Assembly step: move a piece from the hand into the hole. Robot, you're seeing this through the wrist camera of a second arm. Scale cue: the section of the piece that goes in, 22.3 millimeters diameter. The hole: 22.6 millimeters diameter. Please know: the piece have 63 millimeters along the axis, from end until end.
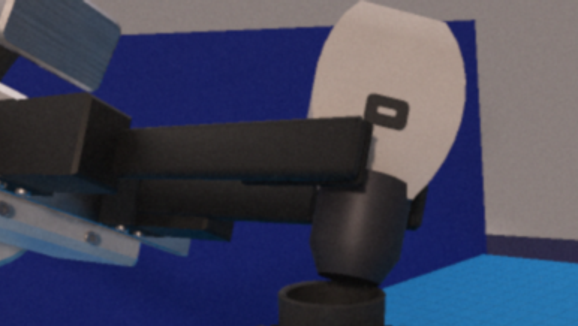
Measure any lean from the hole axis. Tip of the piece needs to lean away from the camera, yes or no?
Yes

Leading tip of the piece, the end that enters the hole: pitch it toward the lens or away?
Away

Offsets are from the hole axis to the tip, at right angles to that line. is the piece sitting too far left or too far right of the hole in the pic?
too far right

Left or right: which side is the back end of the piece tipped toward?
Right

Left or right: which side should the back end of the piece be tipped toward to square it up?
Left

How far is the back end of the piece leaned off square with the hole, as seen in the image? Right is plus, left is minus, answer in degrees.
10°
